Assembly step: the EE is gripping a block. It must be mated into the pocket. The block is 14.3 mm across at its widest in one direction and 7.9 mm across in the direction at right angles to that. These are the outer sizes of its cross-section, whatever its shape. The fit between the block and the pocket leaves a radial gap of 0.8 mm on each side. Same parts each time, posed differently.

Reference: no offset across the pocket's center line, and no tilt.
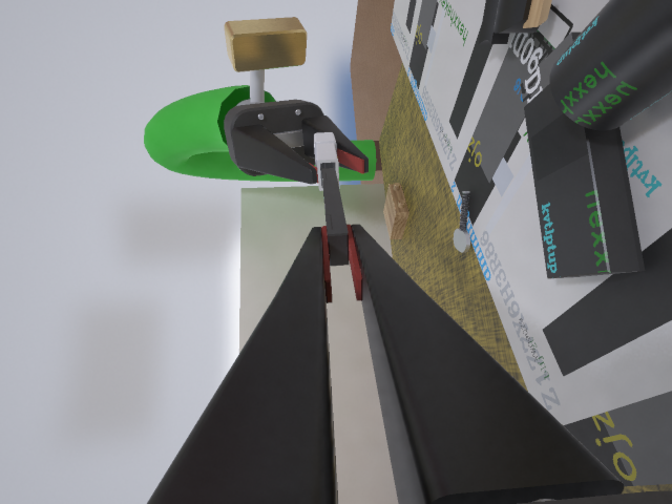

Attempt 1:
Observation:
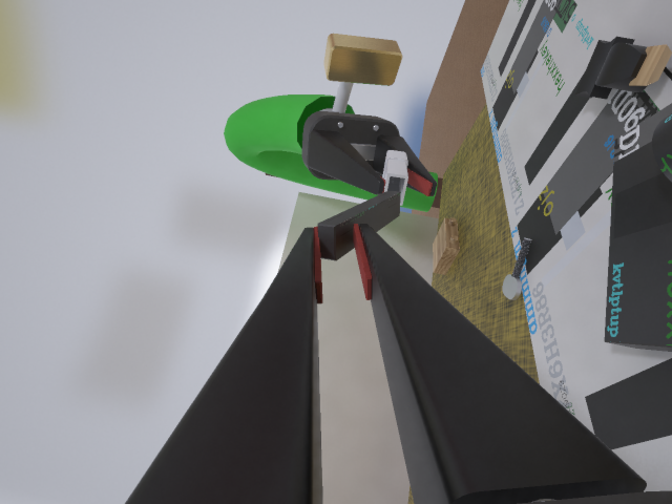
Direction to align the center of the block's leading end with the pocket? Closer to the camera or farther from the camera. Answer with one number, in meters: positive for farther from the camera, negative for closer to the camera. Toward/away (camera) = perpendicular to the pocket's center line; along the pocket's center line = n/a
-0.004
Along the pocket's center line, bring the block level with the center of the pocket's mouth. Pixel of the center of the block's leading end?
[394, 195]

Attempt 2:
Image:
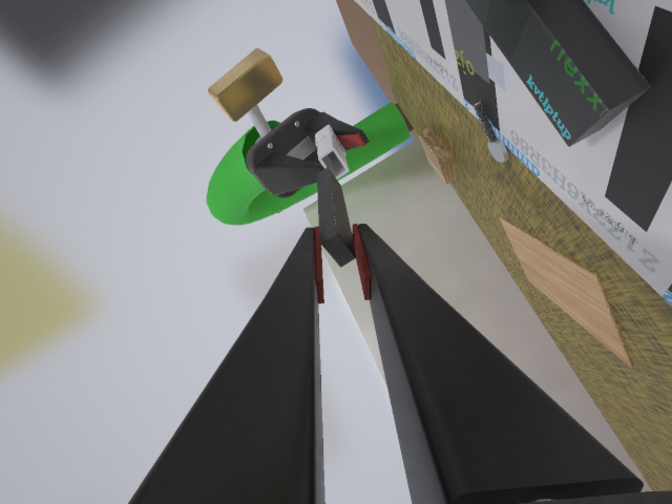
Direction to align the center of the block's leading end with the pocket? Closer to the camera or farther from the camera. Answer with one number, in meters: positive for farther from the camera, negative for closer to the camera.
0.000
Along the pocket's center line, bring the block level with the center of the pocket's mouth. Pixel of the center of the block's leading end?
[327, 166]

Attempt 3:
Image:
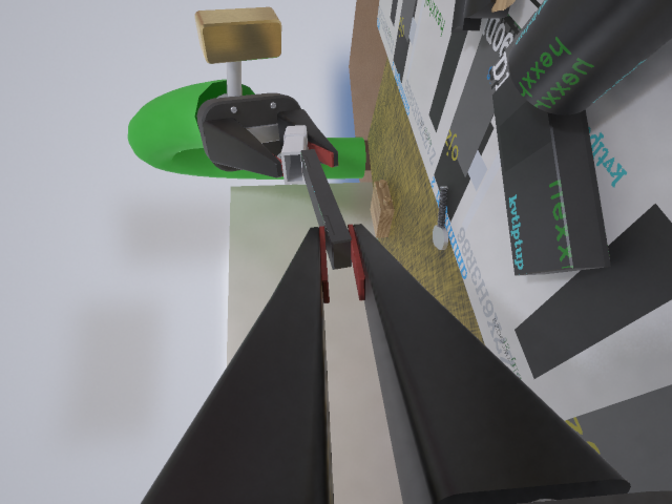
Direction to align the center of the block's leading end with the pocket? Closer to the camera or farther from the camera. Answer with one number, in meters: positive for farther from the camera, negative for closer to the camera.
0.007
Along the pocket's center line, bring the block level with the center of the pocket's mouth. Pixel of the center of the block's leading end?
[308, 159]

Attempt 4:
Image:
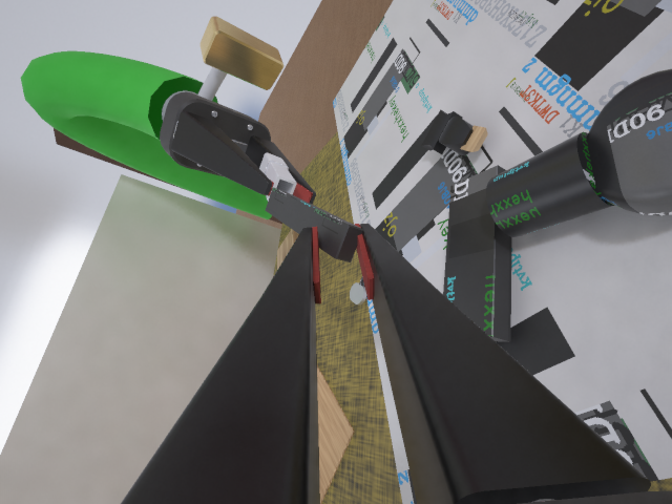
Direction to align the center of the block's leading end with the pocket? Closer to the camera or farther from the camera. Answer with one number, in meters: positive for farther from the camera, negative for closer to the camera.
0.004
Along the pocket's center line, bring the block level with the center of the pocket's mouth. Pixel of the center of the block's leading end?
[270, 191]

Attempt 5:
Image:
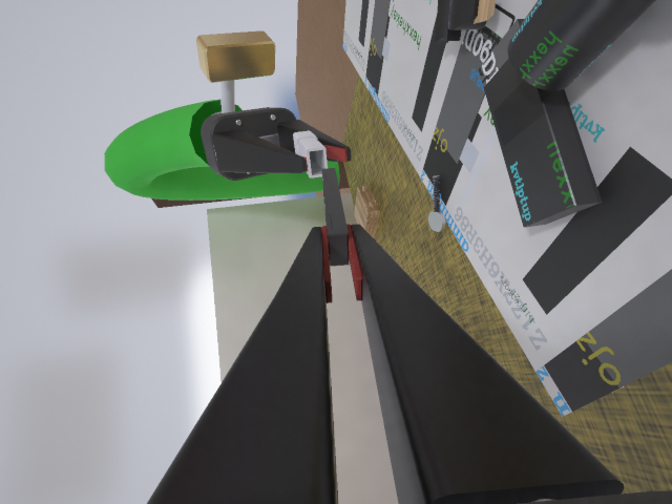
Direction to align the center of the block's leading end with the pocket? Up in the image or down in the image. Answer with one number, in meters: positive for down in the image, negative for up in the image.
-0.004
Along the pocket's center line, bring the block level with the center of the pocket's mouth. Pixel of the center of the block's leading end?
[320, 168]

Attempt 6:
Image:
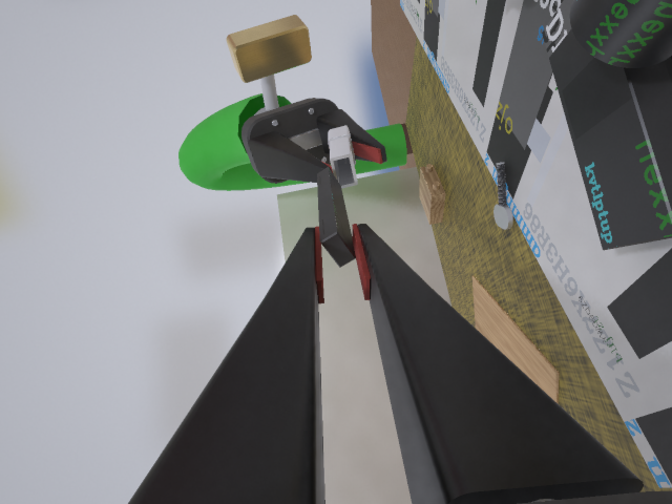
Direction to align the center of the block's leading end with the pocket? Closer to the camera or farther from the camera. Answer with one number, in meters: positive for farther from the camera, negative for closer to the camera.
-0.004
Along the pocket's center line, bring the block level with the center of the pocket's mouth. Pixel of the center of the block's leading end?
[329, 179]
